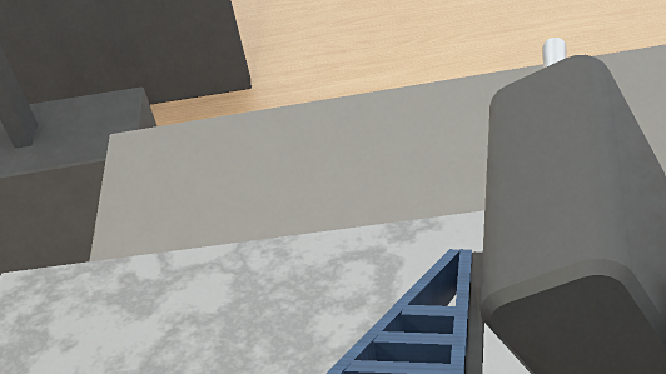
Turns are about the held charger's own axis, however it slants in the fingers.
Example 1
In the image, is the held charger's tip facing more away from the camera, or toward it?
away
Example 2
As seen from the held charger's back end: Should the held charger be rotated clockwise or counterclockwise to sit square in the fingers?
clockwise
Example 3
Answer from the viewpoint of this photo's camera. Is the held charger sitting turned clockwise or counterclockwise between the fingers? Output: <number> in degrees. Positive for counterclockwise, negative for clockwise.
+30.9
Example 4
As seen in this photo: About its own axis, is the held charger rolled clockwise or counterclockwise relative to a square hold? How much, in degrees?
30.9° counterclockwise
